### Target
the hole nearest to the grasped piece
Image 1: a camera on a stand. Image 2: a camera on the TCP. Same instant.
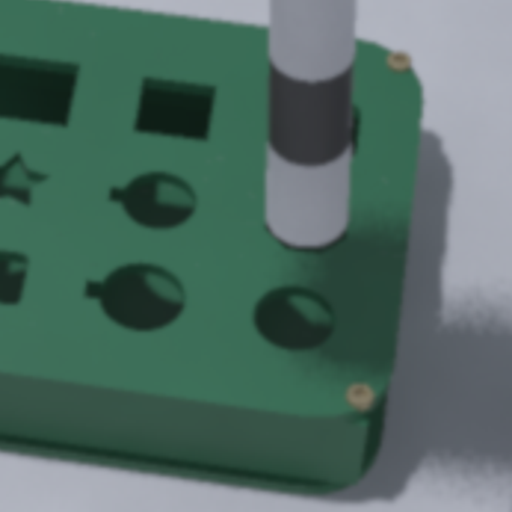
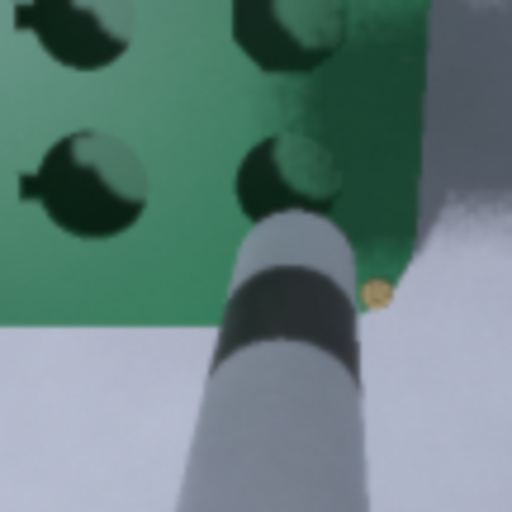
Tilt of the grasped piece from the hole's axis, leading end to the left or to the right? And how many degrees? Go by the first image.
4° right
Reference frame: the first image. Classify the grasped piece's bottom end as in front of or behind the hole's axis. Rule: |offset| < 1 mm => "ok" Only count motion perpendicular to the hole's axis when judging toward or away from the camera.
in front
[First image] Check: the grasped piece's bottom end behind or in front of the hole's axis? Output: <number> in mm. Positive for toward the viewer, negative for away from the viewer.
+2.0
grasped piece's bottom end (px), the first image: [306, 215]
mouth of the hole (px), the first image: [294, 318]
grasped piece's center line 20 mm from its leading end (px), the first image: [309, 137]
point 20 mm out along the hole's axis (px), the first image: [302, 248]
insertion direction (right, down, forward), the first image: [0.01, 0.67, 0.74]
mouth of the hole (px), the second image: [287, 186]
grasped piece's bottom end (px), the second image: [295, 269]
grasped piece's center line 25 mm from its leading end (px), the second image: [288, 346]
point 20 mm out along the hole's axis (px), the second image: [292, 226]
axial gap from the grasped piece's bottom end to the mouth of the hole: 31.3 mm
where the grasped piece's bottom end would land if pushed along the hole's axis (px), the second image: [287, 199]
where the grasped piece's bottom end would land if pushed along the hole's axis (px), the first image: [293, 326]
